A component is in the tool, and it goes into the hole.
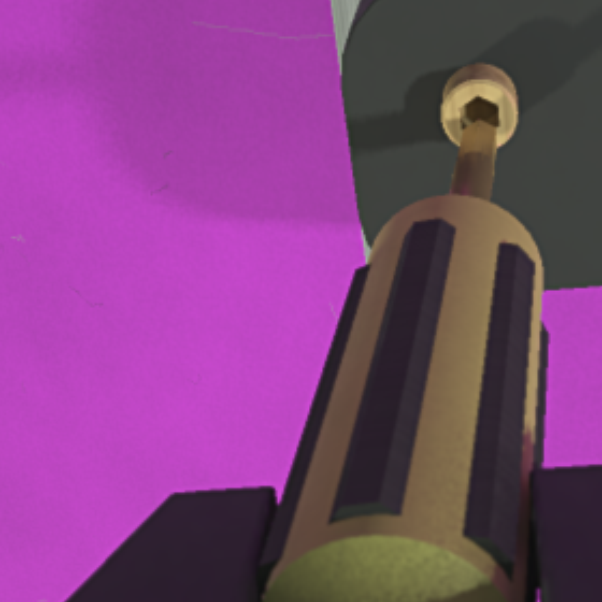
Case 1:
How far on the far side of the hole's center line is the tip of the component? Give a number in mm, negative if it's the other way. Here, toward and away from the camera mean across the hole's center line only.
1.7
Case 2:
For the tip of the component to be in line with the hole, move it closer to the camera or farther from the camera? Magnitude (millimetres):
1.7 mm closer
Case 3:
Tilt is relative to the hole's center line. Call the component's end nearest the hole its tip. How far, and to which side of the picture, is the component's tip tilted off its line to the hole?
3° to the right
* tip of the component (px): [480, 136]
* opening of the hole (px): [479, 117]
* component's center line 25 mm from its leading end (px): [463, 228]
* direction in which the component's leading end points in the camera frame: [0.09, -0.48, 0.87]
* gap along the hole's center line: 1.6 mm
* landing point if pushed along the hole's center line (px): [480, 131]
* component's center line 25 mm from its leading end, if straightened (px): [480, 229]
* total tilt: 3°
